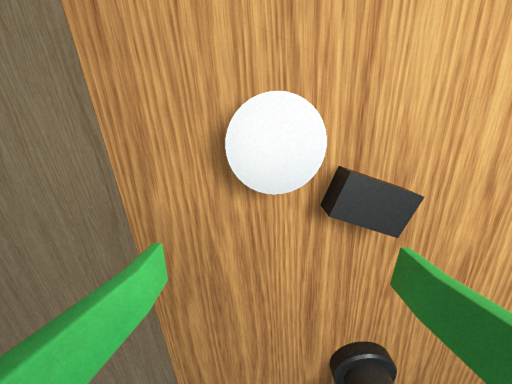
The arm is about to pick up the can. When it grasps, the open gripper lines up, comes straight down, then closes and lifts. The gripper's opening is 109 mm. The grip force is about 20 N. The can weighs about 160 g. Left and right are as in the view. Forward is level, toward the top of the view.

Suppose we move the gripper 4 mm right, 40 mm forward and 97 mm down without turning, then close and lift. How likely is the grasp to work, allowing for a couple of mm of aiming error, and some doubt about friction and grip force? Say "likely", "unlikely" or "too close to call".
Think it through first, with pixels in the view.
Open fingertips: (213, 151) and (338, 153)
Their height above the table: 30 mm
Way in: clear.
The fingers overlap it by 5 mm from their tips.
Width at the pads: 84 mm
Once gripped, the pads press on it head-on.
Weight: about 160 g
Center of mass: (274, 144), 5 mm horizontally from the middle of where it's gripped
The pads can hold that.
Answer: likely

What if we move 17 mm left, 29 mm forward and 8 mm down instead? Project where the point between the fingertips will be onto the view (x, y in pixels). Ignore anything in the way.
(243, 201)

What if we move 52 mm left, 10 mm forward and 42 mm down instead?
(195, 208)

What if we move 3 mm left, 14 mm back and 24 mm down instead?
(270, 257)
